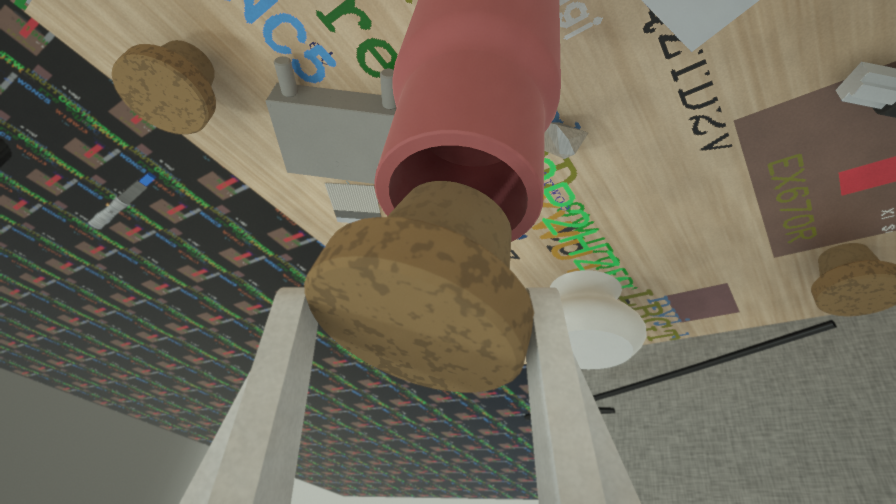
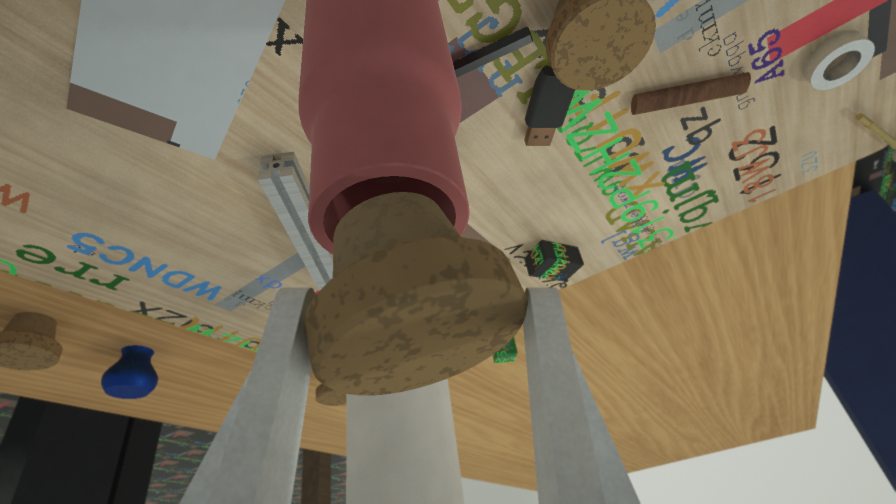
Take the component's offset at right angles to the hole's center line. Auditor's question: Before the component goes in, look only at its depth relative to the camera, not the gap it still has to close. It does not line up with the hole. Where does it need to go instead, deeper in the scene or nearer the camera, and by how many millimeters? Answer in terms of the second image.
Deeper in the scene, 2.4 mm
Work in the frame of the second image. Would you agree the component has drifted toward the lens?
Yes
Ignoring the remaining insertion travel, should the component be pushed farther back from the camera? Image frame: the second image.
Yes.
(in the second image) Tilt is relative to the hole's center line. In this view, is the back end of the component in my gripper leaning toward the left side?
No
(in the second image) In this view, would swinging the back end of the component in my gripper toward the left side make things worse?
No
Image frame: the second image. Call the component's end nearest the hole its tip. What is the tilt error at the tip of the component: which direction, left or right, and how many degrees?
Left, 10°
